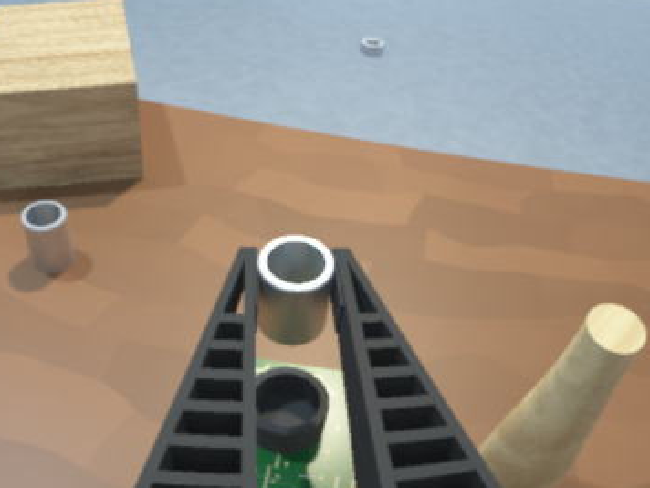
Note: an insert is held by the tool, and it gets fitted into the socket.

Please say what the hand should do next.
Swing the insert's upper end 4° to the far side, pivoting on its lower end. Shift the insert 1.8 mm right and 11.1 mm to the near side. Then guide it straight in.

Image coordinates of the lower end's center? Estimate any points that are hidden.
[291, 318]

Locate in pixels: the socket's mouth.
[287, 399]

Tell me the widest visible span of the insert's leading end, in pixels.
69 px

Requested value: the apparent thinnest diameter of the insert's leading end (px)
54 px

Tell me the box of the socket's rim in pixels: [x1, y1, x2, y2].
[253, 373, 320, 426]

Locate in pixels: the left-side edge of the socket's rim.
[254, 395]

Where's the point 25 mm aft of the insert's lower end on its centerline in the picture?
[295, 265]

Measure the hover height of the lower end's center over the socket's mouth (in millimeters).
30.1 mm

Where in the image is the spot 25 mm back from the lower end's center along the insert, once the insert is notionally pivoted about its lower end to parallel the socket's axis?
[297, 260]

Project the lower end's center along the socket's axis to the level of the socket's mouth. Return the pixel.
[285, 372]
